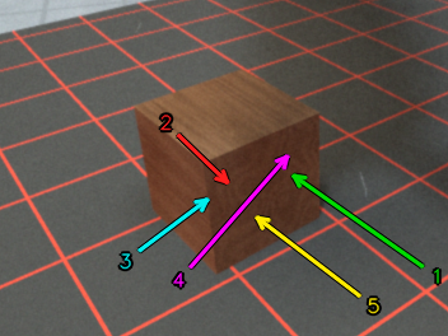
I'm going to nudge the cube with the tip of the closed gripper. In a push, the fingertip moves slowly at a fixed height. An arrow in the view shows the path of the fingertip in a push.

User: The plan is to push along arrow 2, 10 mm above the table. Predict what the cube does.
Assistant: It slides along with almost no turn.
